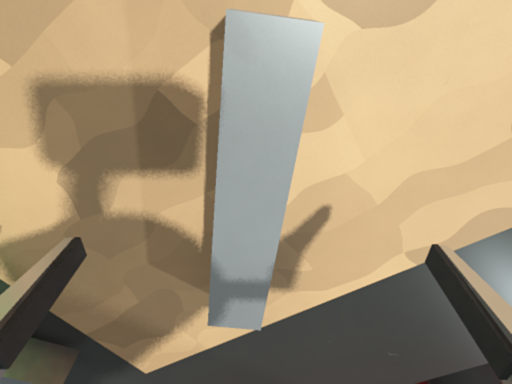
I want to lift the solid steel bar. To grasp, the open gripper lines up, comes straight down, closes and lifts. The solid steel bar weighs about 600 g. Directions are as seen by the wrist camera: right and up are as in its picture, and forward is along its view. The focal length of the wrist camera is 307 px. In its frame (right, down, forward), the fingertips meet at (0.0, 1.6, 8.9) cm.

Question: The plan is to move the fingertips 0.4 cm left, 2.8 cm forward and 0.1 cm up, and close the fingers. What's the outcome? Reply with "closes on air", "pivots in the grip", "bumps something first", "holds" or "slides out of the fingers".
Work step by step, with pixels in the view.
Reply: Open fingertips: (116, 230) and (376, 235)
Their height above the table: 2.8 cm
Way in: clear.
Between the pads: nothing. They close 0.8 cm short of it.
Answer: closes on air

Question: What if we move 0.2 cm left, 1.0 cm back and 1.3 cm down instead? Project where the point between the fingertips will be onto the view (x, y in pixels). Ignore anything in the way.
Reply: (246, 305)

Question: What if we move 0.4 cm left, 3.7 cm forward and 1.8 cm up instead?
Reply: (246, 187)
